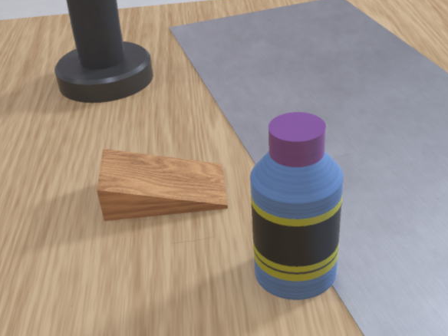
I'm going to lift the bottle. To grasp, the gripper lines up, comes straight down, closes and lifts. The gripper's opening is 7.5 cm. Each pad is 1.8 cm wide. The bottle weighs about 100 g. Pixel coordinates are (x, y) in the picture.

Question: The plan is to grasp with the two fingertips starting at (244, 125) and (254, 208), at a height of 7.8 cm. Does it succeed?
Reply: No.
